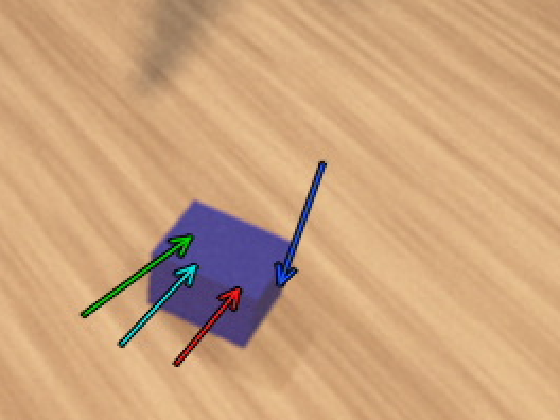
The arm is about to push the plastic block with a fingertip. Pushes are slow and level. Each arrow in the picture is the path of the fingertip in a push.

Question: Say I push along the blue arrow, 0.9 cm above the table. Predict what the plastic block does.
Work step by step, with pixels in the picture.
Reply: The push goes from [322, 164] to [280, 283].
In the picture, it goes mostly down.
The center of mass is at [219, 274].
The push's line passes right of the center of mass.
Pushing down, right of the center of mass, turns it clockwise.
Answer: It slides, and turns clockwise by about 25° (seen from above).
